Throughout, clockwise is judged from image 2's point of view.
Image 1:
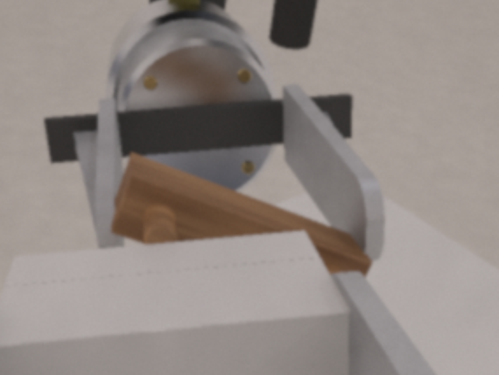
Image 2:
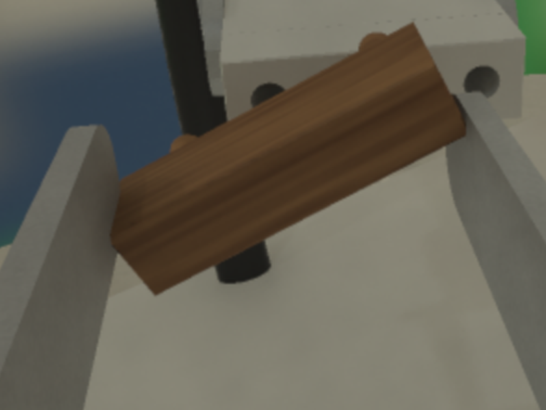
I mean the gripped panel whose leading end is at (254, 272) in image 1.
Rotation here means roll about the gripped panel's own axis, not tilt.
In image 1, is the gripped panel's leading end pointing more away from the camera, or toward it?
toward
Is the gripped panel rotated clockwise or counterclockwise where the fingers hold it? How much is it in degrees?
25° counterclockwise
